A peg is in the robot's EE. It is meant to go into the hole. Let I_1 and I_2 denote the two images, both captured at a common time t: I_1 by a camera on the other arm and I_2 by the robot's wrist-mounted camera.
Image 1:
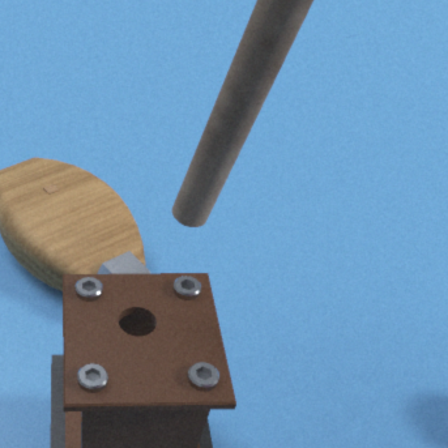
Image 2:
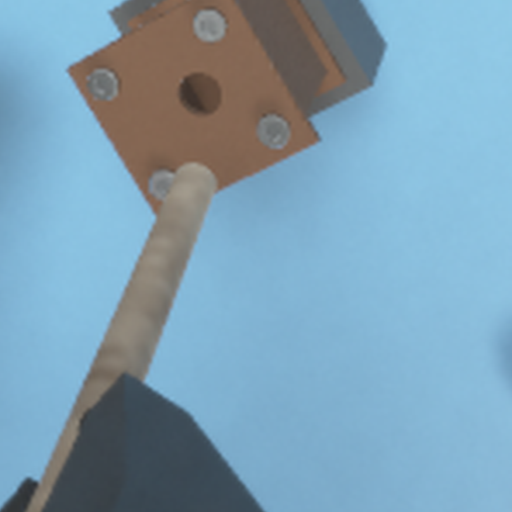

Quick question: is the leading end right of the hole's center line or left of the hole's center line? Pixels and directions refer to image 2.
Right
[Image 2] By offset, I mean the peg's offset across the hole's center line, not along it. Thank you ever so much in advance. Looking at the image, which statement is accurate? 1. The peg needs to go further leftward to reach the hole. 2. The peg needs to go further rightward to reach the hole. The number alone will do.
1
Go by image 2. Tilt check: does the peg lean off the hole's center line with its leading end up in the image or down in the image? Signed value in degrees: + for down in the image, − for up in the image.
-10
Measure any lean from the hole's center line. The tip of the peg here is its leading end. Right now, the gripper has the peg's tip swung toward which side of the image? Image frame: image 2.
Left
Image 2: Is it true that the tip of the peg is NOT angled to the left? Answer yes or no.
no
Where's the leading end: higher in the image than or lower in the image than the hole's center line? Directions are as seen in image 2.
Lower
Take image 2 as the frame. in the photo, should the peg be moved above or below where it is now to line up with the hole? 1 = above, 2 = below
1
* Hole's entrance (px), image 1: [137, 321]
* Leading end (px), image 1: [188, 216]
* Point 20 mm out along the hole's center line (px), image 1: [147, 247]
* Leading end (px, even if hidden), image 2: [196, 179]
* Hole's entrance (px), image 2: [200, 94]
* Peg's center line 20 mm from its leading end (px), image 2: [161, 266]
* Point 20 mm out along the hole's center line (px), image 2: [164, 137]
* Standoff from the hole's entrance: 24.3 mm
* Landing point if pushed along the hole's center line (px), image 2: [235, 121]
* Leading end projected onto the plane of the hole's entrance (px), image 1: [169, 309]
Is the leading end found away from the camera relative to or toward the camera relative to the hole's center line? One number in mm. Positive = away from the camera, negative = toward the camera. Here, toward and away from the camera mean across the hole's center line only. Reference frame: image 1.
4.5
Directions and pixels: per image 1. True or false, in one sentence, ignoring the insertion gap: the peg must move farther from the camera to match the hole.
False, it must not move farther from the camera.
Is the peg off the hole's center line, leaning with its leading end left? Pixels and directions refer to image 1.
Yes
